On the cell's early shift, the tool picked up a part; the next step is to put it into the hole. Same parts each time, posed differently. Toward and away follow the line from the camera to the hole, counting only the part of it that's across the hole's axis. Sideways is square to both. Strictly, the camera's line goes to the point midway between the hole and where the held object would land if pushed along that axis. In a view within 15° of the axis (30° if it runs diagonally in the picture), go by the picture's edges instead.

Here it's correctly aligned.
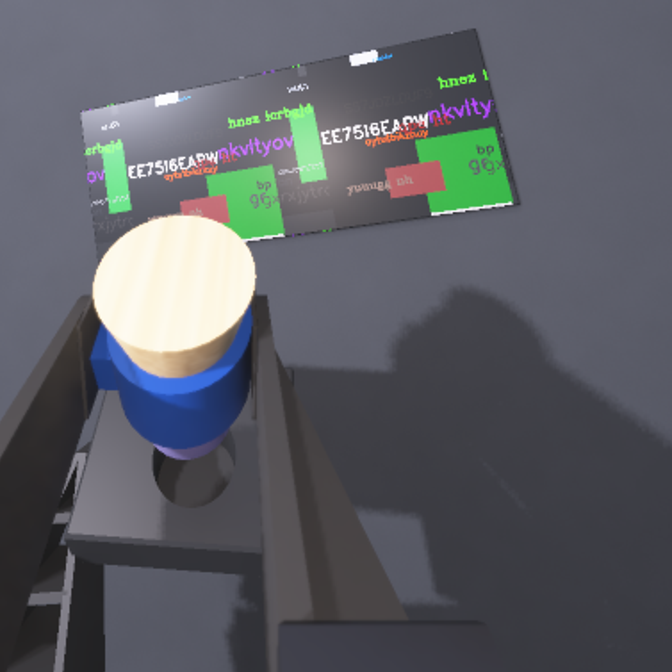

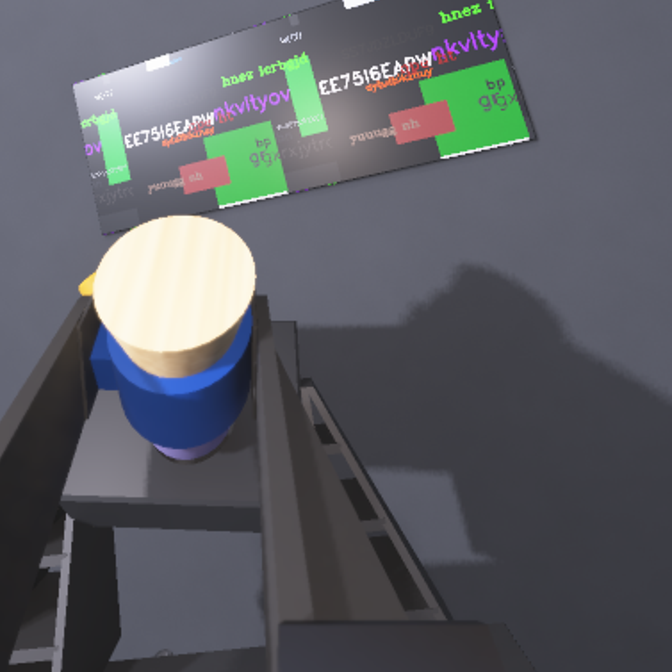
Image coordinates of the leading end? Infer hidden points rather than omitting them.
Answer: (189, 409)

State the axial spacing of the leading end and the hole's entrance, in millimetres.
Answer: 6.5

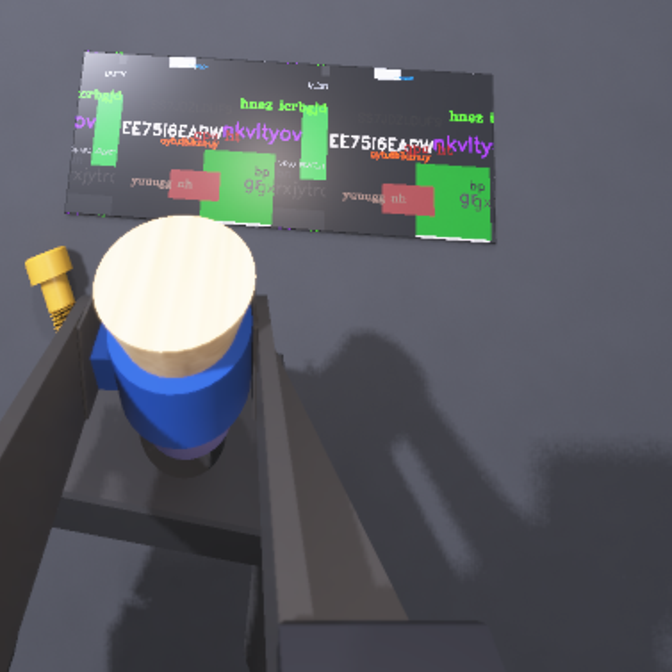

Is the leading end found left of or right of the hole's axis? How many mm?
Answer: 0.2 mm left

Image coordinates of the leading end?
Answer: (189, 409)

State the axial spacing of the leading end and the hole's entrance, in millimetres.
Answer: 7.0

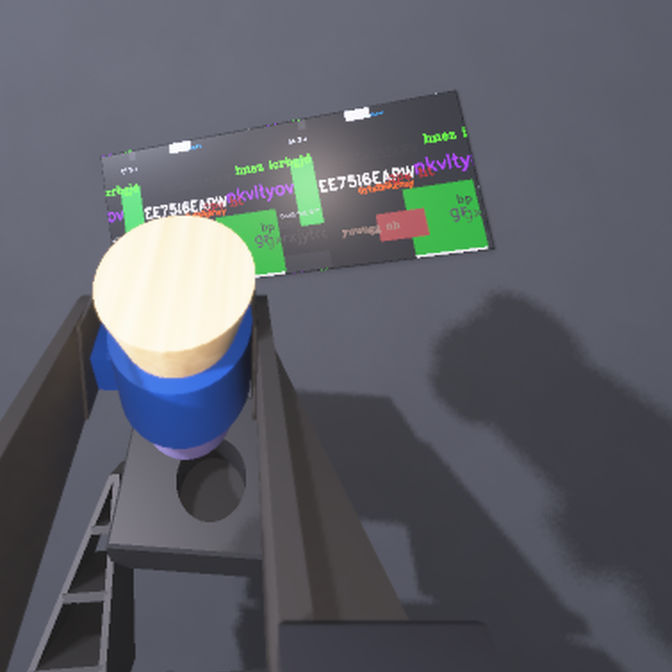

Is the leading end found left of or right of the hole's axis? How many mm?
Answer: 4.1 mm left

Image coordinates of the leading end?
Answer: (189, 409)

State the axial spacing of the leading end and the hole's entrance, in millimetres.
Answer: 54.2

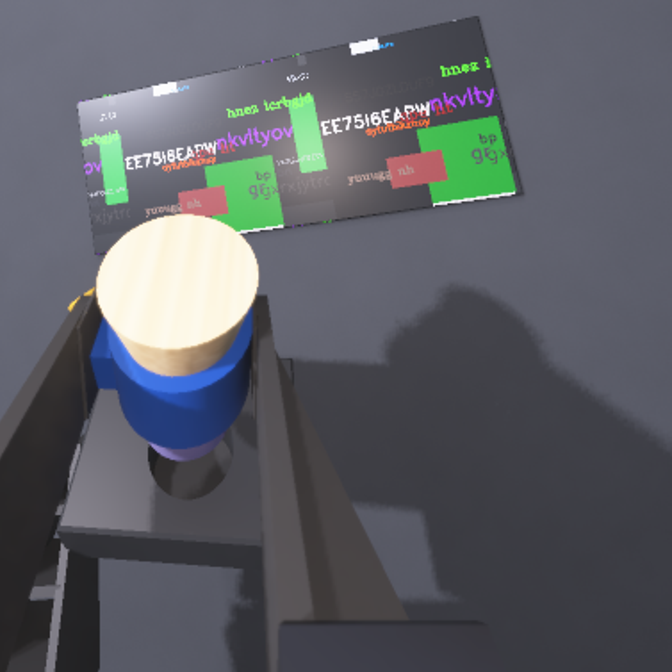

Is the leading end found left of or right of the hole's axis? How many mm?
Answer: 0.1 mm left

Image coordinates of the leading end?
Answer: (187, 410)

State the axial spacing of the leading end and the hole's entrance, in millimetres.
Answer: 17.2

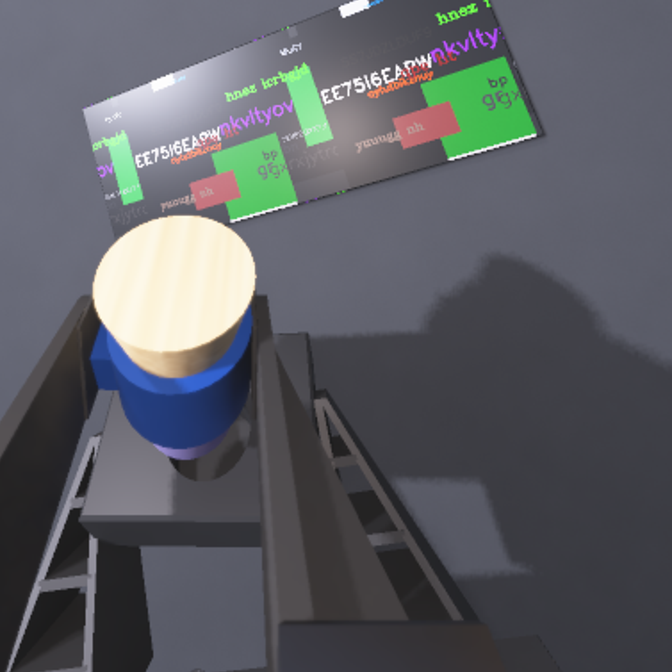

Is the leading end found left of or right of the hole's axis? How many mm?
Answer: 1.9 mm left

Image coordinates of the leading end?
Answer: (189, 409)

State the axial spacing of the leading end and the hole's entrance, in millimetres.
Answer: 11.9

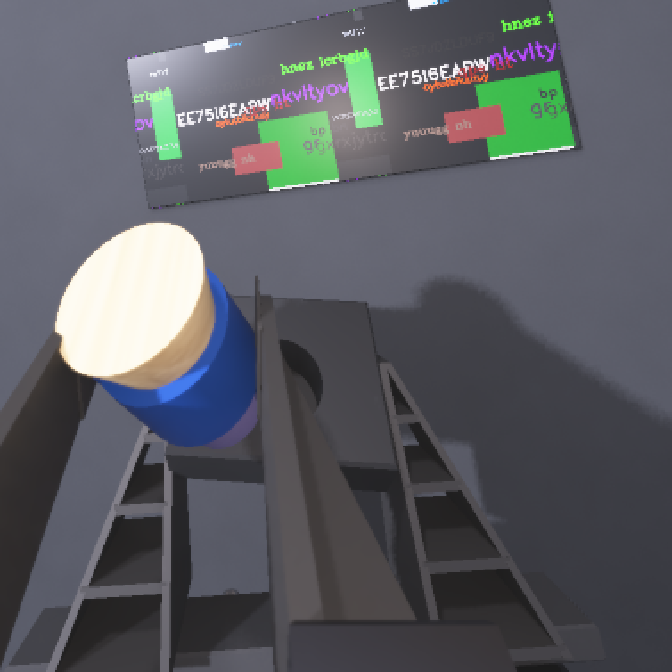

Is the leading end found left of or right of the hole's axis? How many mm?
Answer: 13.5 mm left

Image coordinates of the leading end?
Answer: (224, 397)

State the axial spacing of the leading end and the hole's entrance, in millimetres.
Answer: 10.7

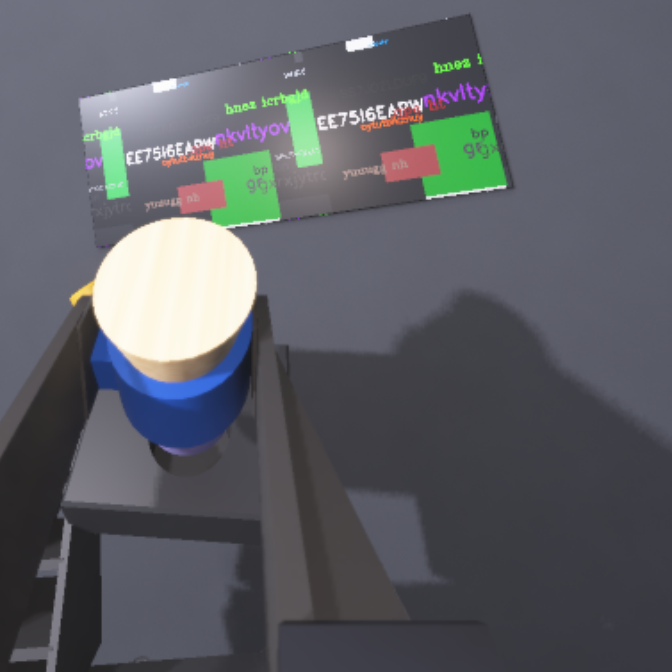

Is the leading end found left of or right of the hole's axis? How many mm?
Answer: 0.5 mm right

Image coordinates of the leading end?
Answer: (189, 405)

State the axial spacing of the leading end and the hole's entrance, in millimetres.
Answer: 17.8
